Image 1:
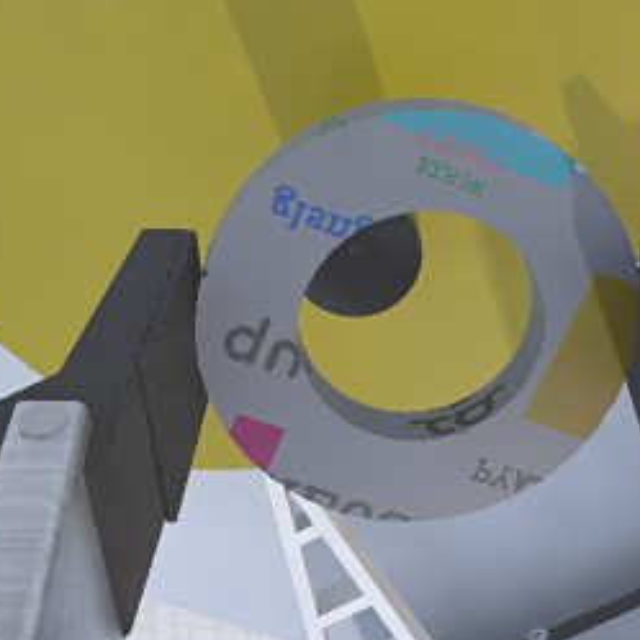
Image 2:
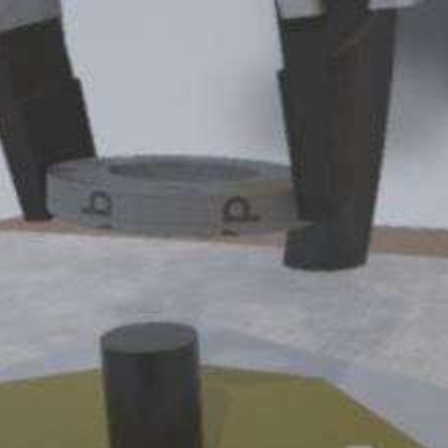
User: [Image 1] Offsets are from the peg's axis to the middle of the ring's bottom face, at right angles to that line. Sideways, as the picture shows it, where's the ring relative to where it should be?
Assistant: Too far right
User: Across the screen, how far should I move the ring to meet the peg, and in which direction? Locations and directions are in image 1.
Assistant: 8.8 mm to the left
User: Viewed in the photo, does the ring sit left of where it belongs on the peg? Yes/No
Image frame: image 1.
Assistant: No
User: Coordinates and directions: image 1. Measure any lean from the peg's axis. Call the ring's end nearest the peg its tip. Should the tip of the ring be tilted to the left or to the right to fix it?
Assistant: The tip should be tilted to the right.
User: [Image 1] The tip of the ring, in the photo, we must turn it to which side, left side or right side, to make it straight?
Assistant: right
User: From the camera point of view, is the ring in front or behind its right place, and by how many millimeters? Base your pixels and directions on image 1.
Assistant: In front, 2.9 mm
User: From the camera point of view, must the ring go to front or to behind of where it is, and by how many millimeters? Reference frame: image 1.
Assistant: To behind, 2.9 mm
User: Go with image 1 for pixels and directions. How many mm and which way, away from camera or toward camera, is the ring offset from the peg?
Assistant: 2.9 mm toward the camera.
